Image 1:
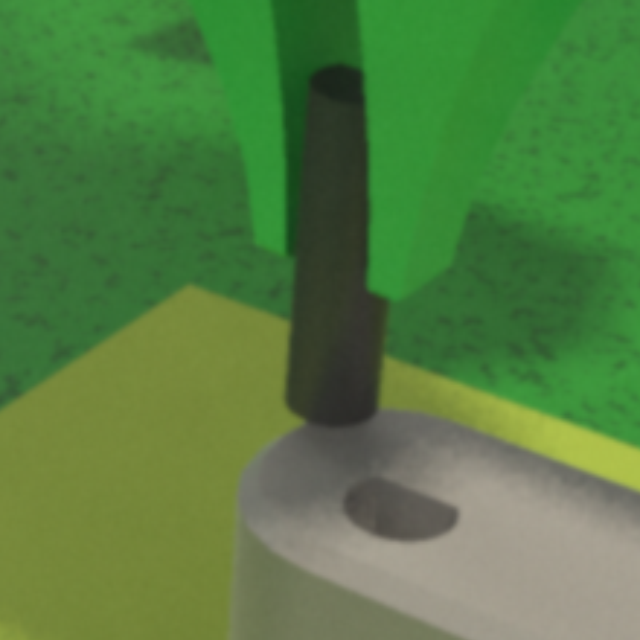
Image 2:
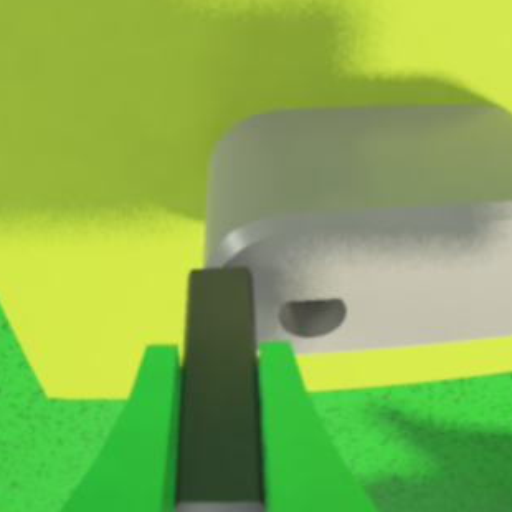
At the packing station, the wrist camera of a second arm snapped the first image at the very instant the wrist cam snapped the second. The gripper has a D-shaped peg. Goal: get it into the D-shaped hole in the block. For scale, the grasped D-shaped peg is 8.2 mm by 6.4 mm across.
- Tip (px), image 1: (331, 400)
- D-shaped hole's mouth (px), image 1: (400, 508)
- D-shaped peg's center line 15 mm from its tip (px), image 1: (345, 247)
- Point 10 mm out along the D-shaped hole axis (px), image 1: (411, 402)
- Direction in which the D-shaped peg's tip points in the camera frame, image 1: [-0.03, 0.87, 0.49]
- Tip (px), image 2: (220, 281)
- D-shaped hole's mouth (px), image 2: (312, 315)
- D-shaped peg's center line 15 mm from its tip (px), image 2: (220, 381)
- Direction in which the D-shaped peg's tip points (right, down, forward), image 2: [0.00, -0.64, 0.77]
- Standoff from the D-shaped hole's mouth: 1.5 mm
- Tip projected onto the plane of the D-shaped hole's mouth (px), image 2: (220, 273)
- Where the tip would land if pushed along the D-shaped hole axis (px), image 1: (330, 415)

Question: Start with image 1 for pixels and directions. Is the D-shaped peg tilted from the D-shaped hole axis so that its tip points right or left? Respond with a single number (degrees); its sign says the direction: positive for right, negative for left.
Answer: -1

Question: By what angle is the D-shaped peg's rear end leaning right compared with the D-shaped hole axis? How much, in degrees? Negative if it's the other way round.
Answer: 1

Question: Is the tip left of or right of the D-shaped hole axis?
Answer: Left

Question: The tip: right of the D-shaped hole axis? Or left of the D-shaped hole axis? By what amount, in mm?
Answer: 6.5 mm left

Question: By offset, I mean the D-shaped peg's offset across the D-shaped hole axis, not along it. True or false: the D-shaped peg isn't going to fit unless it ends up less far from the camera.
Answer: True

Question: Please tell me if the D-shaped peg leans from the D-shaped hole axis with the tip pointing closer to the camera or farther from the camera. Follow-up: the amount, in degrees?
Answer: 1° farther

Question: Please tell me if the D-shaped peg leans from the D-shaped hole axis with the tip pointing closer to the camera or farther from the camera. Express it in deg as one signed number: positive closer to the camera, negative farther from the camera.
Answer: -1

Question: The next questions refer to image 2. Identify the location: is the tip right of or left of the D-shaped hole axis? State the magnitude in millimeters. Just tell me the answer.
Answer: 11.6 mm left

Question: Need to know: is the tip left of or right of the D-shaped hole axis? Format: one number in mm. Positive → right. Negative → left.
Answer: -11.6
